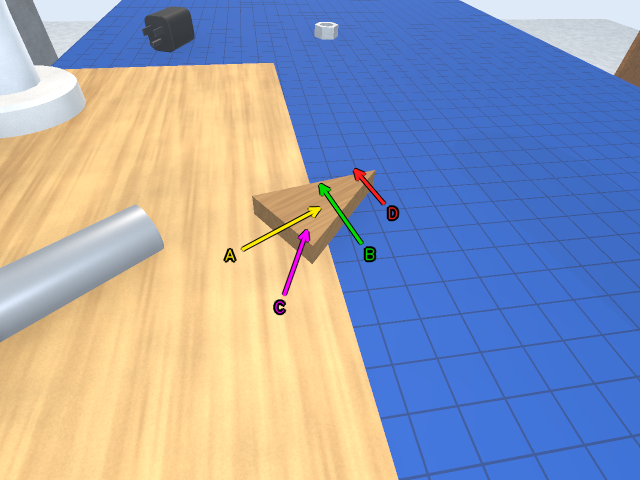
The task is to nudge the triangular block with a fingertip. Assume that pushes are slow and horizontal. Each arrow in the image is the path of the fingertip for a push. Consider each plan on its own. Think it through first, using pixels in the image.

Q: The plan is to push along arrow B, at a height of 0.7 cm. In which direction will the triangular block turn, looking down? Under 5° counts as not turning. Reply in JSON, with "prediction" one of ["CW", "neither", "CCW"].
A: Center of mass: (315, 209)
Path: (361, 243) to (320, 185)
Looking along the push, its line passes 1.1 cm right of the center of mass.
Pushing on the right turns it counterclockwise.
Answer: {"prediction": "CCW"}

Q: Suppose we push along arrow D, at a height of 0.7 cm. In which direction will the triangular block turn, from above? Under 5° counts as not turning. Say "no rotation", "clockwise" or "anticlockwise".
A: Center of mass: (315, 209)
Path: (383, 203) to (355, 170)
Looking along the push, its line passes 3.7 cm right of the center of mass.
Pushing on the right turns it counterclockwise.
Answer: anticlockwise
